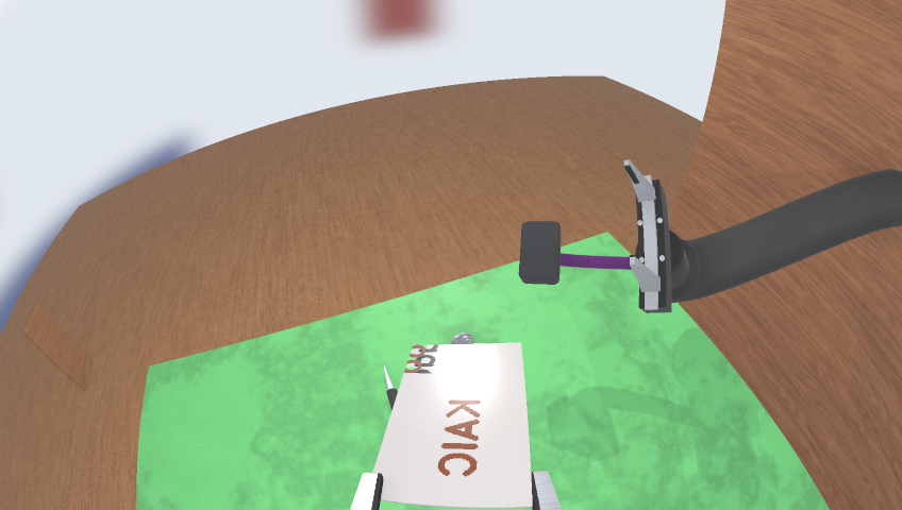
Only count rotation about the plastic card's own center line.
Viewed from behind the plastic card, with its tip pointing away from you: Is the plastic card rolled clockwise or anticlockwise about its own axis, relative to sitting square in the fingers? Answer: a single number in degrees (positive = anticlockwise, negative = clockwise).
+5
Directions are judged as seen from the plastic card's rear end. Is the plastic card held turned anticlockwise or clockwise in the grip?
anticlockwise
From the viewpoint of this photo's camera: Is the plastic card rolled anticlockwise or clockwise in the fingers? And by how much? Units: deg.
anticlockwise, 5 degrees
